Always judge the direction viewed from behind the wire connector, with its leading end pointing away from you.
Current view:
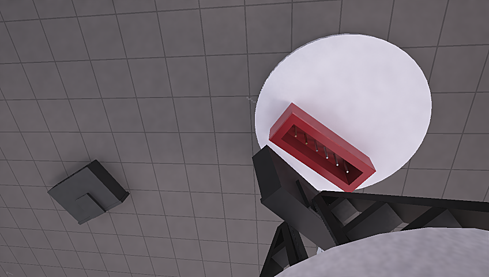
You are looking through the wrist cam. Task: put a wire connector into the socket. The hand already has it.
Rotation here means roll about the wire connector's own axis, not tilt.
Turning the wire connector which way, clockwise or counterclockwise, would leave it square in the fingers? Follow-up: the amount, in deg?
clockwise, 3 deg
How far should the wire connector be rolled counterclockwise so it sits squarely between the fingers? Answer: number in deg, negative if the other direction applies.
-3
